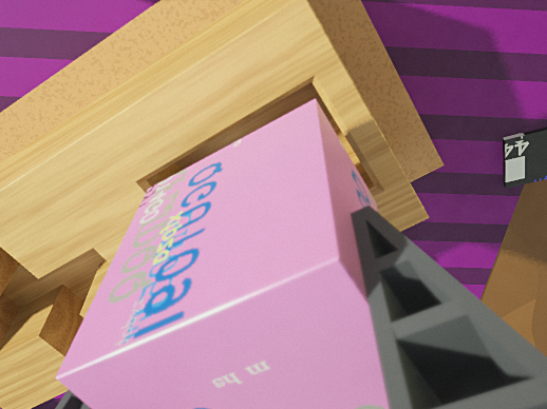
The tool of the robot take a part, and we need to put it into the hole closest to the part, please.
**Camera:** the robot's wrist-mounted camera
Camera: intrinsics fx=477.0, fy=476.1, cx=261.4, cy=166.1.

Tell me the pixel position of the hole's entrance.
(261, 186)
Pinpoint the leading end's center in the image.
(260, 194)
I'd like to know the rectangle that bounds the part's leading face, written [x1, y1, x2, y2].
[148, 98, 375, 272]
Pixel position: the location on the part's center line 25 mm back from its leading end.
(255, 253)
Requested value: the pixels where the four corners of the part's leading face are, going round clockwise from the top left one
(148, 188), (315, 98), (375, 200), (217, 272)
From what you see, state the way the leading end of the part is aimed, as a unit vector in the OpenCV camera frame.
[0.05, -0.48, 0.88]
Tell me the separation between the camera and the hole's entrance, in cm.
14.7 cm
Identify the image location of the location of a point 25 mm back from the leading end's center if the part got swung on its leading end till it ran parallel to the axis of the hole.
(263, 254)
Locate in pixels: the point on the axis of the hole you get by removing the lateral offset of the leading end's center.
(263, 217)
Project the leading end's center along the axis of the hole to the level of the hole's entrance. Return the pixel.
(259, 165)
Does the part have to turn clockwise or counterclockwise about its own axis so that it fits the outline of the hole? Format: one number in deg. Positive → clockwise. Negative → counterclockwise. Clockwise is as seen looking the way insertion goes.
-1
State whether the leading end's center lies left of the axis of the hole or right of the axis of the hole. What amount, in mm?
0.3 mm left
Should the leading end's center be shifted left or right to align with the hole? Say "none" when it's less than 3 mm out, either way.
none
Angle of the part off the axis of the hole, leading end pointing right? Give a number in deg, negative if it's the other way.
4
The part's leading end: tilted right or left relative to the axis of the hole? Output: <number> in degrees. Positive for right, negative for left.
4
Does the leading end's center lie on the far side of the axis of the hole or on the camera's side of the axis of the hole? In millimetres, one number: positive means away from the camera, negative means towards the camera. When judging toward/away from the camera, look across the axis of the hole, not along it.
-7.6
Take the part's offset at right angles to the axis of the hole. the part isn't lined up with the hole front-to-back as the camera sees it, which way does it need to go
back, away from the camera
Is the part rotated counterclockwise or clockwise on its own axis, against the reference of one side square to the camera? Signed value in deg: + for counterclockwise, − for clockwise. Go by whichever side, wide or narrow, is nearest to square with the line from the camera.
36
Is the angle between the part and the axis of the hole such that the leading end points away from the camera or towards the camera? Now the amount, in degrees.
1° away
